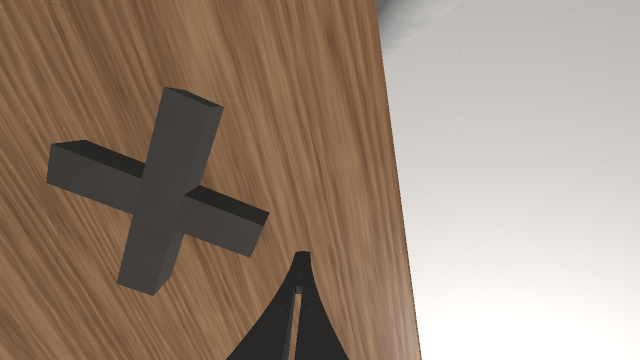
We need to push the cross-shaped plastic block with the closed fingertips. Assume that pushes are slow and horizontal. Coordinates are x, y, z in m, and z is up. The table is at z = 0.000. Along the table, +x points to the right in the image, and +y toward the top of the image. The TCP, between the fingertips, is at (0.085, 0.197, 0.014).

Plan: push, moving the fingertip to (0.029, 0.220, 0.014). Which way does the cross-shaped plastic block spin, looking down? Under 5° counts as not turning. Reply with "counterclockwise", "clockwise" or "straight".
straight

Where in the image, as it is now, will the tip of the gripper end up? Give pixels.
(215, 222)

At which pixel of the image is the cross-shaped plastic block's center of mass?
(168, 199)

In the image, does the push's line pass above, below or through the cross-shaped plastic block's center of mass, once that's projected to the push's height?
Through it
